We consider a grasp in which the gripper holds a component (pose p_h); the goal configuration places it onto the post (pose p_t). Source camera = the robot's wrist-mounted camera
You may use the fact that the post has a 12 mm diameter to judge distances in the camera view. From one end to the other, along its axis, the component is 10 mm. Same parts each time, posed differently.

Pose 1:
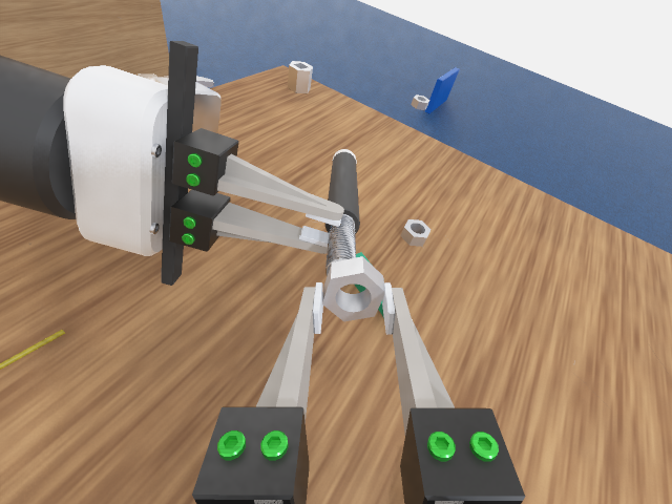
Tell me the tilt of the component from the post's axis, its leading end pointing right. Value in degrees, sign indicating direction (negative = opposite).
0

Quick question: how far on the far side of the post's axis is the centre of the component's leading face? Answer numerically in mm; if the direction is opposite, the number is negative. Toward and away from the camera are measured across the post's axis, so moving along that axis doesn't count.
+0.5

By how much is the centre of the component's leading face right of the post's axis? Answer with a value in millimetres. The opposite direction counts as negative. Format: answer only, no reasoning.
+4.5

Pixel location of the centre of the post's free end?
(340, 272)

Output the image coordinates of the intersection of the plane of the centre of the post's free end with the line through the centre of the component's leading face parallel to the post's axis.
(352, 273)

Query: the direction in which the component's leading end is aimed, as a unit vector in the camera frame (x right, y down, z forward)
[0.00, -0.52, 0.85]

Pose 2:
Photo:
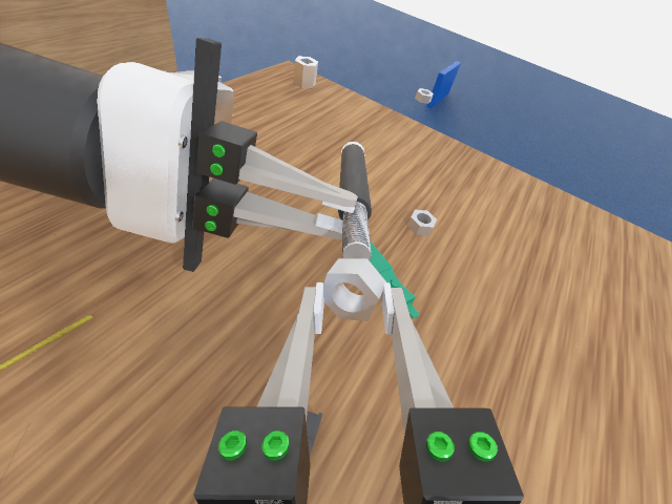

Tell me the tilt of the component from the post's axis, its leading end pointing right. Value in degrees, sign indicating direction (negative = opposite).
+20

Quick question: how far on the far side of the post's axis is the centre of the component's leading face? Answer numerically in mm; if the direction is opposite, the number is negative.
+1.5

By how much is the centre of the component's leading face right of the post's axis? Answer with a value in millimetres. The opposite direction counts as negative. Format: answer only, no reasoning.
+0.1

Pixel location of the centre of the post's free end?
(356, 255)

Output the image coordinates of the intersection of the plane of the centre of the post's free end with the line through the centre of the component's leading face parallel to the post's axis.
(357, 258)

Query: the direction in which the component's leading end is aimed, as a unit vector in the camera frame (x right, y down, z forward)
[0.35, -0.48, 0.81]

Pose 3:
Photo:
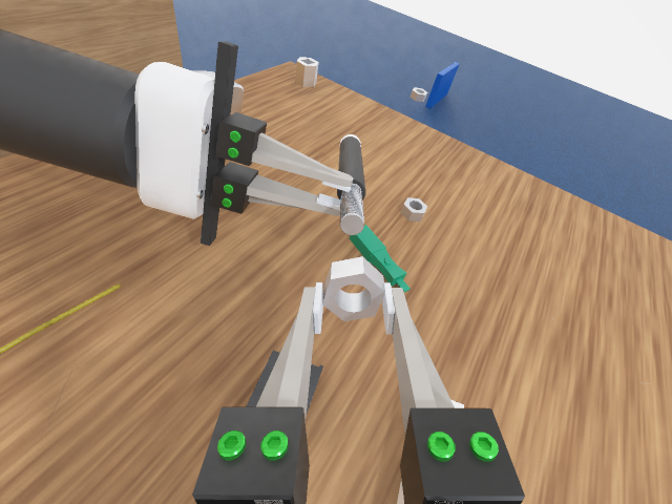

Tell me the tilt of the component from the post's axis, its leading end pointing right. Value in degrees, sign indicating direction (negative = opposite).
0

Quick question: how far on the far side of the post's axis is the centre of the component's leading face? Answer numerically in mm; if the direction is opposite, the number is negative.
-0.1

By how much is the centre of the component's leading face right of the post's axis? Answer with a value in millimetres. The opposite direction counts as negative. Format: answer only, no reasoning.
0.0

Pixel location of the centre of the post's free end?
(352, 224)

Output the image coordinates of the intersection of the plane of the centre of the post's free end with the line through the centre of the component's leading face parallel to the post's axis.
(352, 224)

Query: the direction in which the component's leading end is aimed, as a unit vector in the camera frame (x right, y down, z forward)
[0.00, -0.53, 0.84]

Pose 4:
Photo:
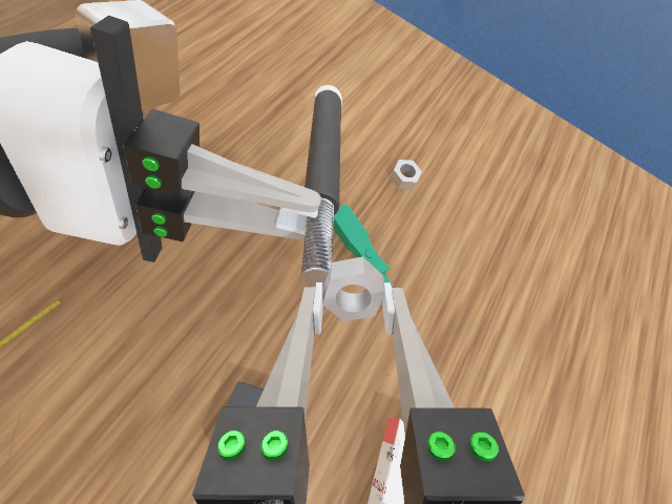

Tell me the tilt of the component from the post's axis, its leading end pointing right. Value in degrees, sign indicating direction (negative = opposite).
+1

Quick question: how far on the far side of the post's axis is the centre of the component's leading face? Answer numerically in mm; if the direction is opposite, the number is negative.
-4.3

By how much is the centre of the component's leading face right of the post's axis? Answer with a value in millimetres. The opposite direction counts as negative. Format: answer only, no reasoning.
+13.8

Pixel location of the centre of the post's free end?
(316, 278)

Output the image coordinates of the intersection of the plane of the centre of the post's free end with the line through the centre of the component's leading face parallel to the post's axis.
(353, 272)

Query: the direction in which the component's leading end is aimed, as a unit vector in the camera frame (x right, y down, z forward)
[0.00, -0.54, 0.84]

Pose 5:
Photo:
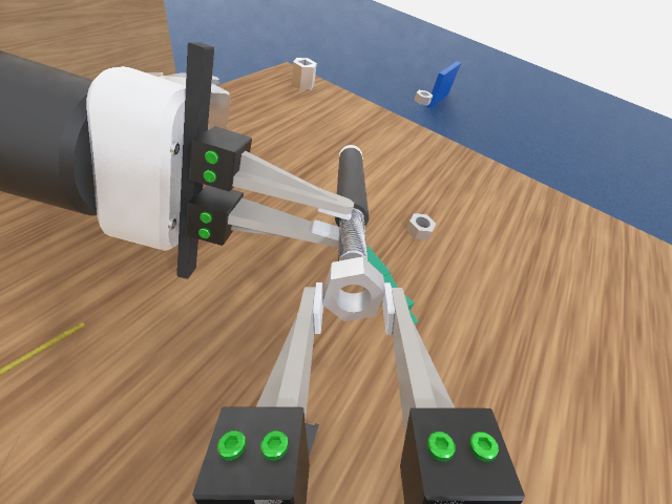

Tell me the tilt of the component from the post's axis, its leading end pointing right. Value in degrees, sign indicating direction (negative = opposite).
0

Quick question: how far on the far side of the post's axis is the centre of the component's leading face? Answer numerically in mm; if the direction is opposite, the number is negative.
0.0

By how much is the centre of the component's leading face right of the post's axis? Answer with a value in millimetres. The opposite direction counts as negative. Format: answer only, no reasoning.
0.0

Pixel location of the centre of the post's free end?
(352, 264)

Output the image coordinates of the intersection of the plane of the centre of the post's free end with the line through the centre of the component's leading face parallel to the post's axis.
(352, 264)

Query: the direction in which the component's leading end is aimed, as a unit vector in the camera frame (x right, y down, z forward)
[0.00, -0.54, 0.84]

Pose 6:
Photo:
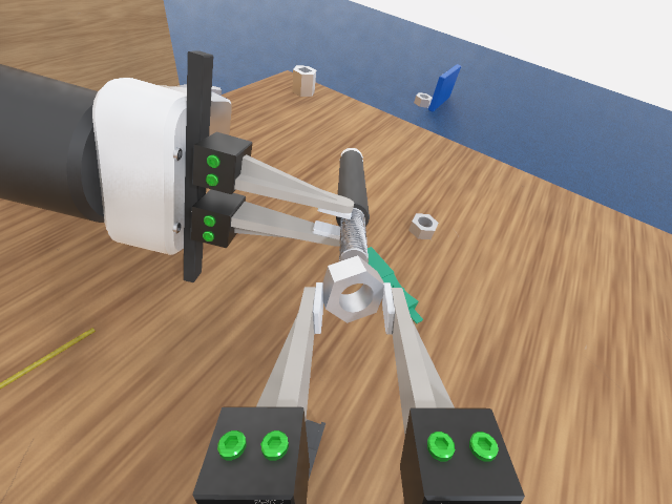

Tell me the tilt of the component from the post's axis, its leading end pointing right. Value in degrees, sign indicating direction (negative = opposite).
-15

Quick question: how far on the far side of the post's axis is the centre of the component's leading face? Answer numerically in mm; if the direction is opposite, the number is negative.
+0.1

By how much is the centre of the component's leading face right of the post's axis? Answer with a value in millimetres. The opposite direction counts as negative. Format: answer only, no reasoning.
-2.0

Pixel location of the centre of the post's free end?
(353, 261)

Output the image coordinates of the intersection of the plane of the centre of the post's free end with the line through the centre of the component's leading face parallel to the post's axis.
(348, 261)

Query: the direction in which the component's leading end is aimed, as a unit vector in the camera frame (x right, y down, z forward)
[-0.26, -0.51, 0.82]
